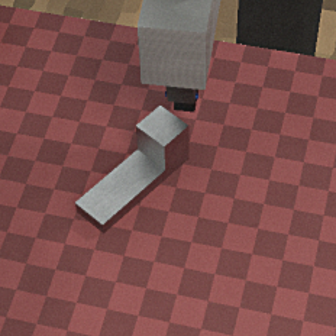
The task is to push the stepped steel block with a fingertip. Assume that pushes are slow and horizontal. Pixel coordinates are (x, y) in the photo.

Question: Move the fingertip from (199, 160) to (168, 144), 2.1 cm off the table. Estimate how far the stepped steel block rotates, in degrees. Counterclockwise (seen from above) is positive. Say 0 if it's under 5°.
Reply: 24
